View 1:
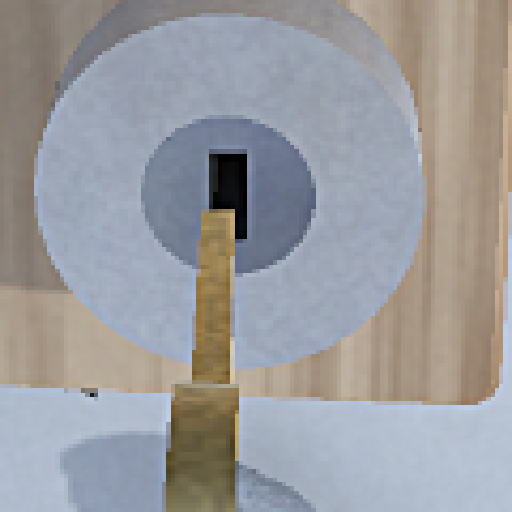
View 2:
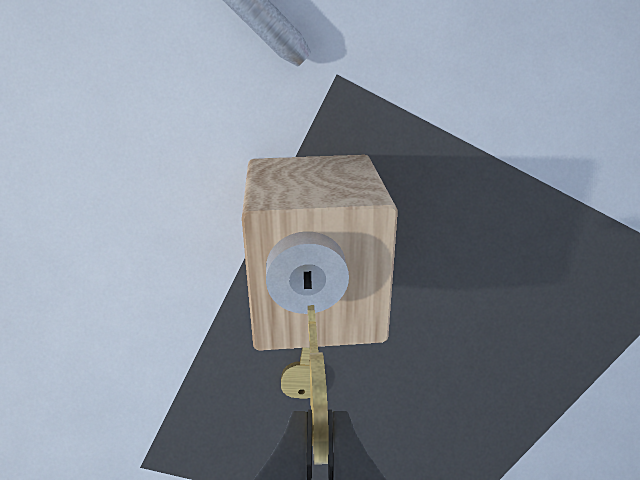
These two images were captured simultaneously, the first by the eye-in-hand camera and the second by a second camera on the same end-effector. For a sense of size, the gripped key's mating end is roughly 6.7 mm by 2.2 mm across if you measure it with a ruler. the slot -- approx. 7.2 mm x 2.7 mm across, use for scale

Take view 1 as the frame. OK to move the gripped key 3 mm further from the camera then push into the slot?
Yes. It's already straight, so go ahead.
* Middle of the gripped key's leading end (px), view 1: (218, 234)
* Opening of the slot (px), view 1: (228, 196)
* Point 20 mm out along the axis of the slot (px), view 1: (214, 339)
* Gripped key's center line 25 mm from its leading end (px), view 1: (209, 453)
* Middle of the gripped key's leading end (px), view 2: (310, 307)
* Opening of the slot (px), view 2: (307, 280)
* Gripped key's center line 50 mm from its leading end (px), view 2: (320, 432)
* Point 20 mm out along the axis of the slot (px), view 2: (312, 315)
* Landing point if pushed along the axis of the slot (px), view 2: (308, 287)
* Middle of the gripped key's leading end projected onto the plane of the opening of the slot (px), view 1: (226, 158)
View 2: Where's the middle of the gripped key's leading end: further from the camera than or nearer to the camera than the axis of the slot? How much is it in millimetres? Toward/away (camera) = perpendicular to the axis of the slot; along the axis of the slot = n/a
Further, 3 mm
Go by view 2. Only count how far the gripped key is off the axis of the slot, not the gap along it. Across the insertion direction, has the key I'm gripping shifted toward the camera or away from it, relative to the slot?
It has shifted away from the camera.
